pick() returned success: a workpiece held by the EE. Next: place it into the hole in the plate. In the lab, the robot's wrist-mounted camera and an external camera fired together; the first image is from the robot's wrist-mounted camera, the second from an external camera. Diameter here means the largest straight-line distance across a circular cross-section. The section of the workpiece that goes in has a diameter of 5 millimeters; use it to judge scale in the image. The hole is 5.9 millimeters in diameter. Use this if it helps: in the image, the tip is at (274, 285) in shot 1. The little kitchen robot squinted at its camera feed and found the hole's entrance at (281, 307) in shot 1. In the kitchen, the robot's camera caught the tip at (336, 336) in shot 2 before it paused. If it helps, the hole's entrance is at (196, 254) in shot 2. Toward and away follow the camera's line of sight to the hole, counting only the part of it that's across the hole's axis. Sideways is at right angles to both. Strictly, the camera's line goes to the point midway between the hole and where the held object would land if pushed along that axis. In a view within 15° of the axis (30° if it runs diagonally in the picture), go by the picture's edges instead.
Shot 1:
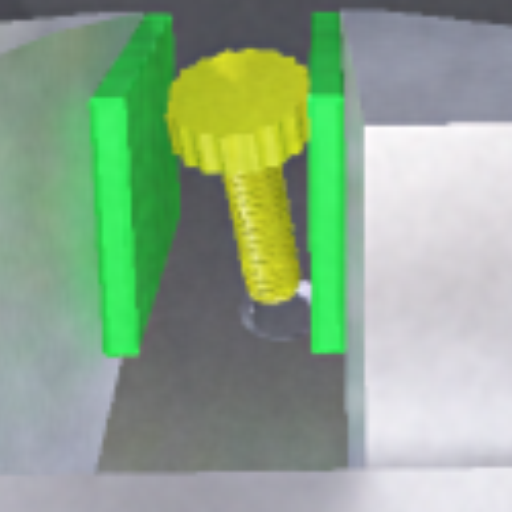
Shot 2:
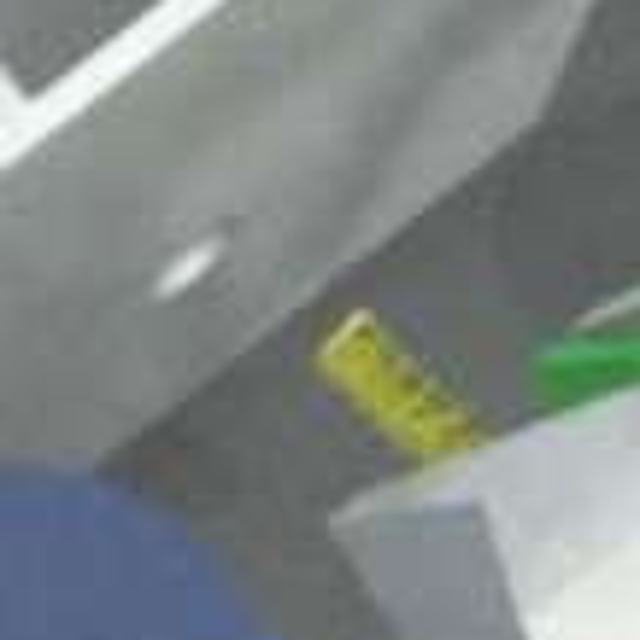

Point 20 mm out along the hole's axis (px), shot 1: (273, 166)
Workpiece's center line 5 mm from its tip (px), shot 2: (398, 394)
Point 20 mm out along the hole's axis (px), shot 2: (427, 489)
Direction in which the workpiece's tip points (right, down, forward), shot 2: [-0.71, -0.70, 0.10]
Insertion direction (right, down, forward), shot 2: [-0.64, -0.73, 0.25]
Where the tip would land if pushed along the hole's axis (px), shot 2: (214, 212)
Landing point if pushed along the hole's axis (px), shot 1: (278, 355)
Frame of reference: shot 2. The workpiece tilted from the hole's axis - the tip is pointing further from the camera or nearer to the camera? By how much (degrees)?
Nearer, 9.3°
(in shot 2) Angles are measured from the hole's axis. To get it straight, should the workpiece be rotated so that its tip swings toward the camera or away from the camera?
Away from the camera
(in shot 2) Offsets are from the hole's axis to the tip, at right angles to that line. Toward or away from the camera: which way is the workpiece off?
Toward the camera
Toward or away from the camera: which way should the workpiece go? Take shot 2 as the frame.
Away from the camera
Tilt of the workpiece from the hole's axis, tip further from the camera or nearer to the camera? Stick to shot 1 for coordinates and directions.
Nearer
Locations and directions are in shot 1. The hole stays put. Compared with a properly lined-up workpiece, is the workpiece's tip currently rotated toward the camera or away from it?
The tip is rotated 7.9° toward the camera.
